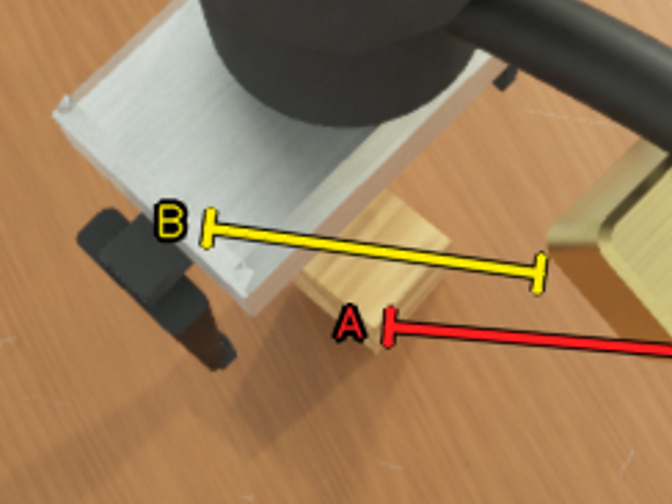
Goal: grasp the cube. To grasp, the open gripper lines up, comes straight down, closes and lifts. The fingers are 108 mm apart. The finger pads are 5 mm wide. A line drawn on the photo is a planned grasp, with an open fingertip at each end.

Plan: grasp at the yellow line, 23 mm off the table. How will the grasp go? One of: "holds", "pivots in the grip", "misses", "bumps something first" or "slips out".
holds
